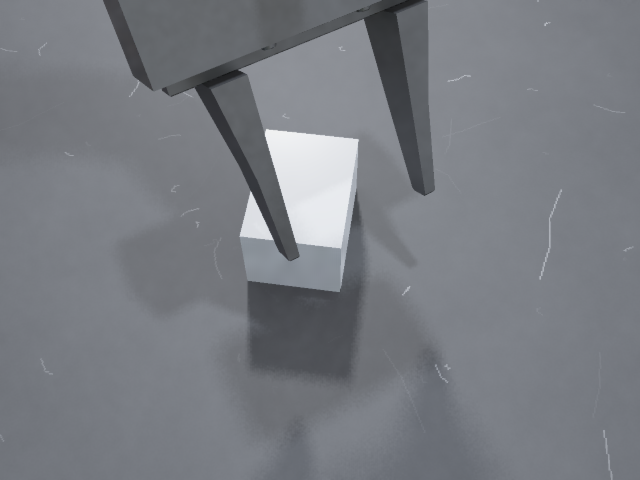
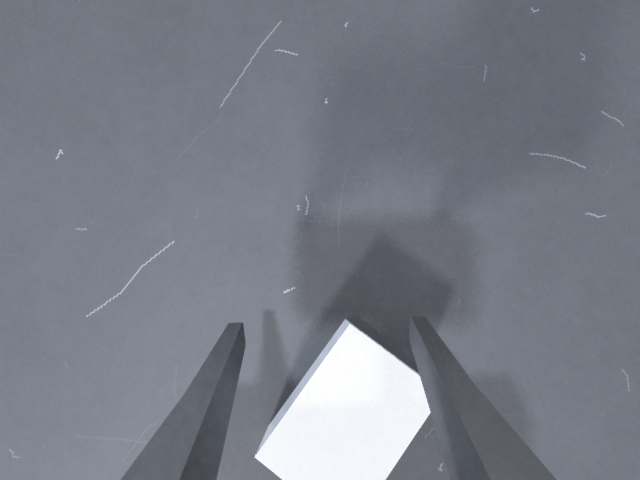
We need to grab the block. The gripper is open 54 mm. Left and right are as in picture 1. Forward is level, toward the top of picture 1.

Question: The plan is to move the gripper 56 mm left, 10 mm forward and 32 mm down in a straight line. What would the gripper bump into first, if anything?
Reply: The block
